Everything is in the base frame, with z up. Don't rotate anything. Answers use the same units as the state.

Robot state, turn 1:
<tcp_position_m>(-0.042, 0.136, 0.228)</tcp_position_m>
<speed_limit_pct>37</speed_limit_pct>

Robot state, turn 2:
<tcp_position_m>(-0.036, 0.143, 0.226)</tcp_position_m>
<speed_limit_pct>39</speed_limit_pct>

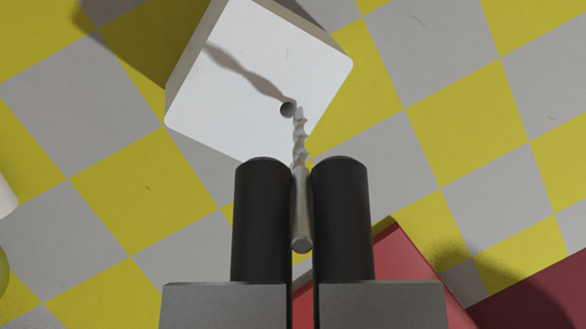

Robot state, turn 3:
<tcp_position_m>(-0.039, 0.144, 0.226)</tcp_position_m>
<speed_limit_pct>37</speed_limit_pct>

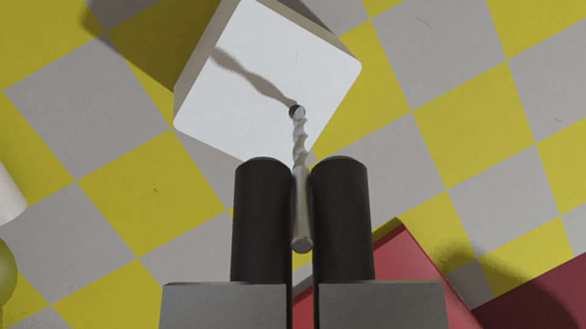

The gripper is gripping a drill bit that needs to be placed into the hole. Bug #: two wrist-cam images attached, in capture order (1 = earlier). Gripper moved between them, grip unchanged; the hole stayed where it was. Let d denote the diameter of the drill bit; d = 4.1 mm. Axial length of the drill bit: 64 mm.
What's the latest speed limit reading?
37%
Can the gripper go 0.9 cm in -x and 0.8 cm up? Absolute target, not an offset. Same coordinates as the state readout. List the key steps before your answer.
Now at (-0.039, 0.144, 0.226)
Move by (-0.009, 0.000, 0.008)
x: -0.039 - 0.009 = -0.048
y: 0.144 + 0.000 = 0.144
z: 0.226 + 0.008 = 0.234
=> (-0.048, 0.144, 0.234)
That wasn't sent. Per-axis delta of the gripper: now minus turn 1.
(0.003, 0.008, -0.002)
